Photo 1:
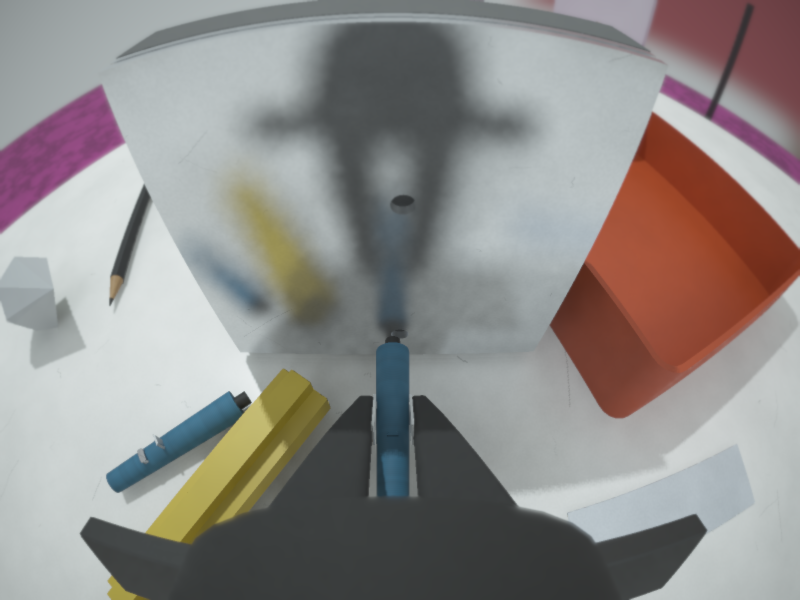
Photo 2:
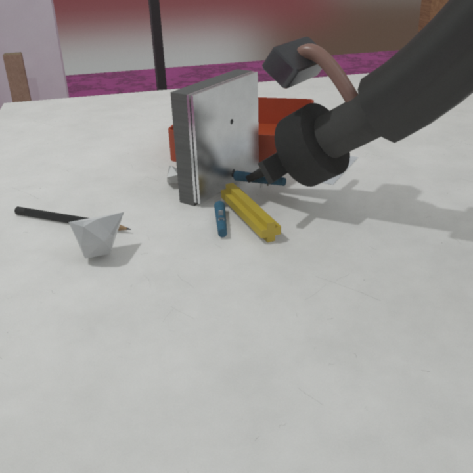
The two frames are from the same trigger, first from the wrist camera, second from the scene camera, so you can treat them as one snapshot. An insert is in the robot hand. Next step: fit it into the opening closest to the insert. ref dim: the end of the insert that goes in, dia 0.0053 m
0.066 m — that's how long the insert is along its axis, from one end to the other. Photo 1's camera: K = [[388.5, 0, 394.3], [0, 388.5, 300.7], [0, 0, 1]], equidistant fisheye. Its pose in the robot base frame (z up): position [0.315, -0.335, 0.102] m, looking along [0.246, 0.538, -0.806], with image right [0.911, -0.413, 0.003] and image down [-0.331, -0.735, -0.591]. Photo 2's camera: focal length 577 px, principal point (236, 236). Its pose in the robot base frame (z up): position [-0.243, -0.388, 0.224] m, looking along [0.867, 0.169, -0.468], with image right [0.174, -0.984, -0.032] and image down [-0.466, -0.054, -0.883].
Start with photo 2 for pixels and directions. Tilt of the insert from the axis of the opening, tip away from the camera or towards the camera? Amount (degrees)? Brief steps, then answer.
If it were straight, the insert would be seen about 58° from end-on
It's seen about 56° from end-on
Its tail end leans 58 - 56 = 2° towards the camera, so its tip points away from the camera
Final answer: away, 2°
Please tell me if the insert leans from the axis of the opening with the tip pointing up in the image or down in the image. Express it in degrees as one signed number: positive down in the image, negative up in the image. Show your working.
Tip at (232, 175)
50 mm back along its center line: (271, 180)
If it were straight, that would be at (271, 183)
The difference has a component of 3.6 px up in the image
At about 0.95 px/mm, that's 3.6 / 0.95 = 3.8 mm
Its tail end leans asin(3.8 / 50) = 4° that way, so its tip points down in the image
Final answer: 4
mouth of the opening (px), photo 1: (399, 334)
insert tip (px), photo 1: (392, 340)
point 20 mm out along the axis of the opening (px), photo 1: (400, 387)
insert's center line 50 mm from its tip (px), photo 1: (392, 481)
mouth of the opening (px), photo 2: (233, 171)
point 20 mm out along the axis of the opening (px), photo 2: (248, 174)
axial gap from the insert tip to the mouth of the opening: 0.4 mm
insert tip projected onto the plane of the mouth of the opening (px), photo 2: (232, 175)
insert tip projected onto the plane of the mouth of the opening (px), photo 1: (392, 339)
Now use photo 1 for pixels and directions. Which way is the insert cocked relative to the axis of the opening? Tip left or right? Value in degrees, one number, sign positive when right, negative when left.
0
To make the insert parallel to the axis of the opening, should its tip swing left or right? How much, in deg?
0°
